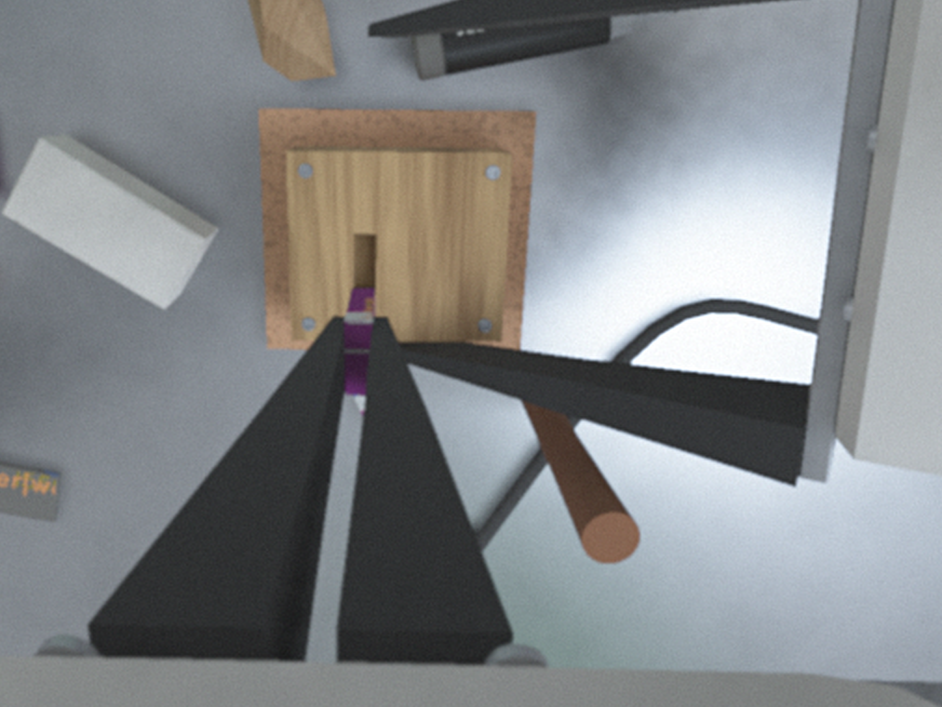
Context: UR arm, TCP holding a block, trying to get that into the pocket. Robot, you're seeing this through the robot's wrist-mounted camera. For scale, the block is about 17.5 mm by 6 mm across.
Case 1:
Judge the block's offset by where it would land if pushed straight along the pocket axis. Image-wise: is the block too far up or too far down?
Too far down
